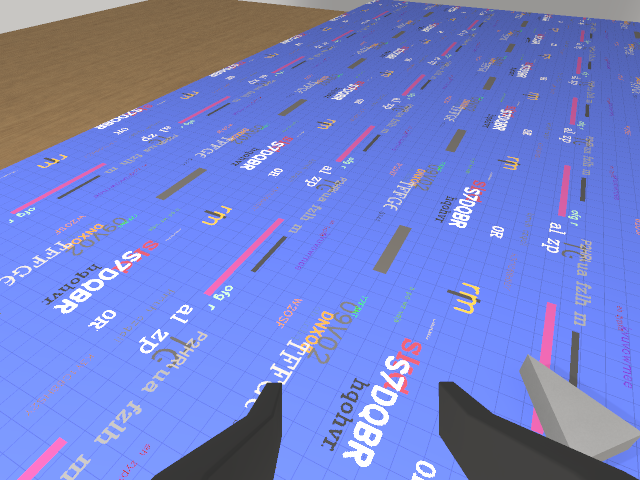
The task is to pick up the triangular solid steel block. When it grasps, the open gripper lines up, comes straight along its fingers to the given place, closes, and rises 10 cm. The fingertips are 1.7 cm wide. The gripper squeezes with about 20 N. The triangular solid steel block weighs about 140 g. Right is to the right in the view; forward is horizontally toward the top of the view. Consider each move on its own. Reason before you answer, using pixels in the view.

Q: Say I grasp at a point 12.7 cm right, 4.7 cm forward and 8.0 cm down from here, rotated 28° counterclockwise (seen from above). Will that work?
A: Open fingertips: (556, 427) and (618, 386)
Their height above the table: 0.7 cm
Way in: a finger hits the triangular solid steel block at (598, 453).
Answer: No

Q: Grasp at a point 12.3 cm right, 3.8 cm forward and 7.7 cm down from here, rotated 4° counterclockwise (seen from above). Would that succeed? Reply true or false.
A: Open fingertips: (544, 423) and (639, 416)
Their height above the table: 1.0 cm
Way in: clear.
The fingers overlap it by 1.9 cm from their tips.
Width at the pads: 3.7 cm
Once gripped, the pads press on it head-on.
Weight: about 140 g
Center of mass: (573, 421)
The pads can hold that.
Answer: true

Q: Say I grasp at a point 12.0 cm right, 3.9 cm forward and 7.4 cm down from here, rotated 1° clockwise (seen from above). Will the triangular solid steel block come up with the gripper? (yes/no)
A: Open fingertips: (540, 413) and (639, 414)
Their height above the table: 1.4 cm
Way in: clear.
The fingers overlap it by 1.4 cm from their tips.
Width at the pads: 3.7 cm
Once gripped, the pads press on it head-on.
Weight: about 140 g
Center of mass: (573, 421)
The pads can hold that.
Answer: yes
